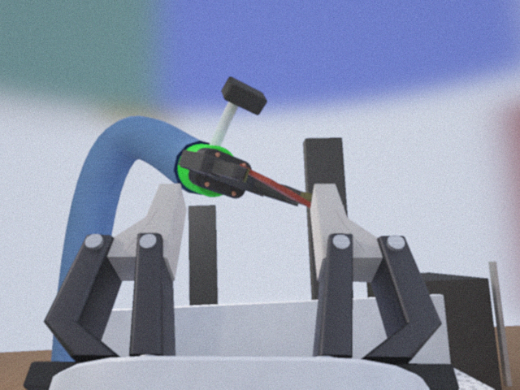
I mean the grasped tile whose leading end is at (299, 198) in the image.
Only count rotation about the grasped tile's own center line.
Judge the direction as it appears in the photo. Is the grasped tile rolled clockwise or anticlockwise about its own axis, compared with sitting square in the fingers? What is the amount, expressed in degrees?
clockwise, 8°
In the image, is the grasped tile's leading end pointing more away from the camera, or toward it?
toward
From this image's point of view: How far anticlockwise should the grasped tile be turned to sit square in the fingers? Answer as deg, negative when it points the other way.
8
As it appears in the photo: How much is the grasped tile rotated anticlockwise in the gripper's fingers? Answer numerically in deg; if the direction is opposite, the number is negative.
-8
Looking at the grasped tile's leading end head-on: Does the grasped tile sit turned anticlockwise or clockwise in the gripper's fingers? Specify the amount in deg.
clockwise, 8°
